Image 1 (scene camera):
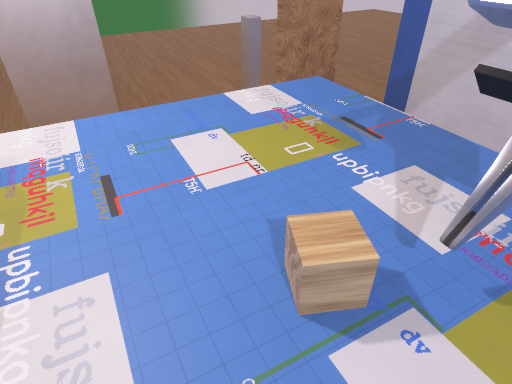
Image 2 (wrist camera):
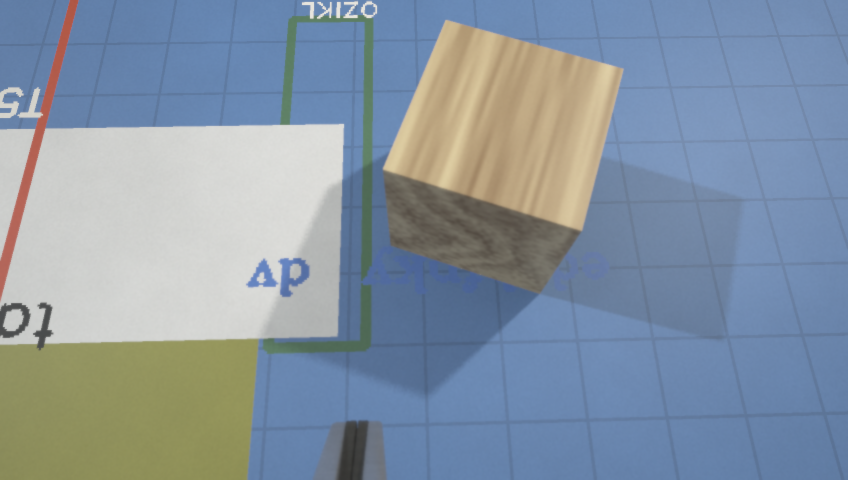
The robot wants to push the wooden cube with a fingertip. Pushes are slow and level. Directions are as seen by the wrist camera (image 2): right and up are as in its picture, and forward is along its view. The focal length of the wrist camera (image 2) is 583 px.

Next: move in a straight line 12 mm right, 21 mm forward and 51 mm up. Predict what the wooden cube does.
It slides, and turns clockwise by about 15° (seen from above).
